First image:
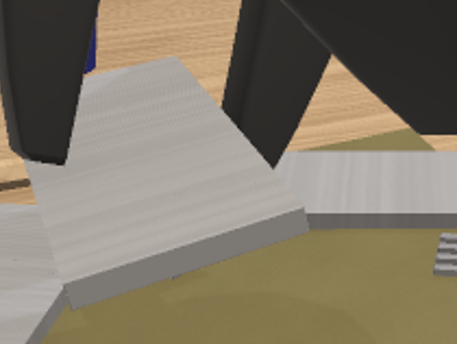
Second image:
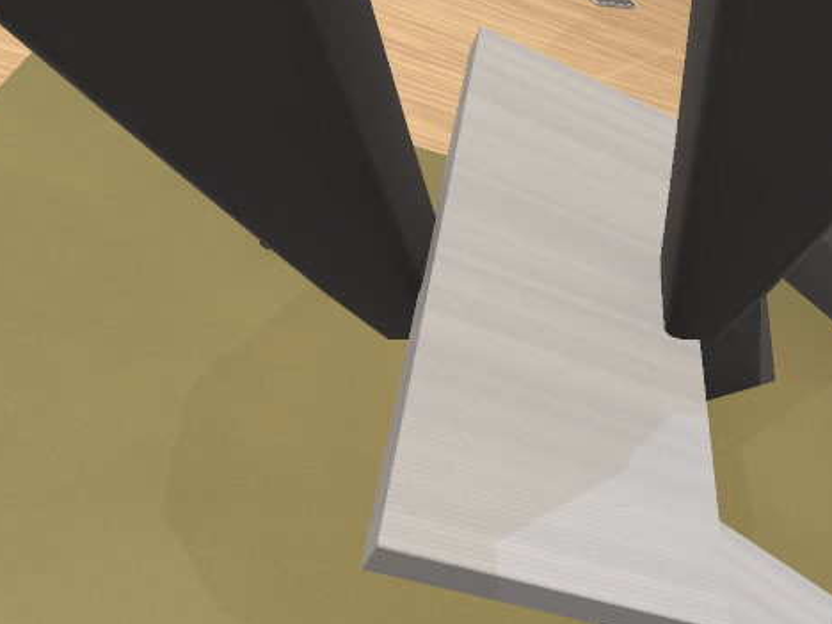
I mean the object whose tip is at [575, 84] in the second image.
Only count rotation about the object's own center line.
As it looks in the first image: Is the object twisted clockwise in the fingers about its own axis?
no
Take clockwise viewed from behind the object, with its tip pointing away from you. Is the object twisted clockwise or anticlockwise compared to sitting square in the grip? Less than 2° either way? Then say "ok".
clockwise
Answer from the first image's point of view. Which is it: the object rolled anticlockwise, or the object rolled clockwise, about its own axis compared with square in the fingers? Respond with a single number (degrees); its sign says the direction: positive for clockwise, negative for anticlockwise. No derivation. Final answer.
-28.0
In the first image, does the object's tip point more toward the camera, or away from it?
toward
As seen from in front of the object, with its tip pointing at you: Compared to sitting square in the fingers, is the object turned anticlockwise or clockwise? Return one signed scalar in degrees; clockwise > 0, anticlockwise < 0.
-28.0
